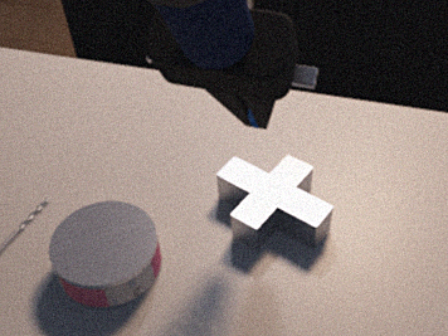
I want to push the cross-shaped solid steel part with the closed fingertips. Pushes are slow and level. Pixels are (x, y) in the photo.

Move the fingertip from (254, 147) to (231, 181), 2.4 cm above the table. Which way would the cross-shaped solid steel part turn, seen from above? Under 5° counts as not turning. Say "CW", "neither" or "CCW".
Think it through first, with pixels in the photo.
In the photo, it goes mostly down.
The center of mass is at (273, 202). Projected to the push's height, it's at (273, 195).
The push's line passes left of the center of mass.
Pushing down, left of the center of mass, turns it counterclockwise.
Answer: CCW
